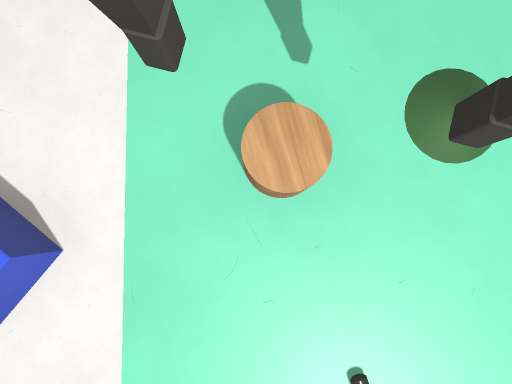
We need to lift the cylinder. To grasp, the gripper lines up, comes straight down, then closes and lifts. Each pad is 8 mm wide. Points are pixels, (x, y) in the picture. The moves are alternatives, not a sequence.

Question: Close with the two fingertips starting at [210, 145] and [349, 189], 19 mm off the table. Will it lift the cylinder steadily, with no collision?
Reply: Yes

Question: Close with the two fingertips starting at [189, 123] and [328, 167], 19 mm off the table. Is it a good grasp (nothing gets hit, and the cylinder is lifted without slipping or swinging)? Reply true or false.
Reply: true

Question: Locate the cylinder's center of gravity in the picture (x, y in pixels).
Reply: [283, 154]

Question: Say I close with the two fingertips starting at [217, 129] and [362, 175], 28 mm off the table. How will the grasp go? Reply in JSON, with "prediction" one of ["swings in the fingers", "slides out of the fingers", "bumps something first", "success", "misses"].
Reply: {"prediction": "success"}

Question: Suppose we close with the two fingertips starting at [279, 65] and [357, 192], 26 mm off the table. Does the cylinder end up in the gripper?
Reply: No.

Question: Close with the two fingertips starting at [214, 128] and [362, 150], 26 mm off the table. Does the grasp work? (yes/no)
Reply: yes

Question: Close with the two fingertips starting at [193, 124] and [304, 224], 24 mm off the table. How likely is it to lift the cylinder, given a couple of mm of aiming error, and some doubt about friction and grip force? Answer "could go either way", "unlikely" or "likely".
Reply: unlikely

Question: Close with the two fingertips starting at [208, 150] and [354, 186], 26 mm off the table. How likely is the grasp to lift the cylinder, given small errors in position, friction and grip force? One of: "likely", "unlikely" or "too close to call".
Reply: likely

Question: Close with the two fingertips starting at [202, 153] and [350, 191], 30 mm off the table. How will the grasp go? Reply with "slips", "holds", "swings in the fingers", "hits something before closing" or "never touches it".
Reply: holds
